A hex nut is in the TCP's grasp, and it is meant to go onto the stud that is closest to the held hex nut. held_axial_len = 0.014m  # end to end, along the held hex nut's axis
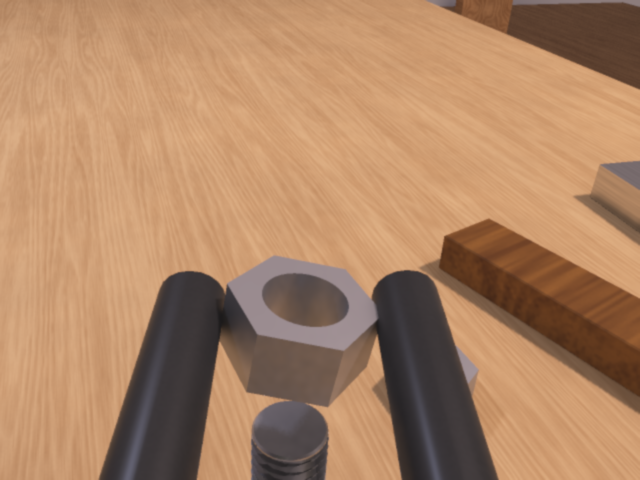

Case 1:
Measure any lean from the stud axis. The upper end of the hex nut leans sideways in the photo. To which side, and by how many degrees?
Right, 8.6°
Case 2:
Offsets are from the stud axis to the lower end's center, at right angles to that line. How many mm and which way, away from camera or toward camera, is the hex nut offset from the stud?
5.8 mm away from the camera.
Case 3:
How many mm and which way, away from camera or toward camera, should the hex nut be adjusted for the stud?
5.8 mm toward the camera.
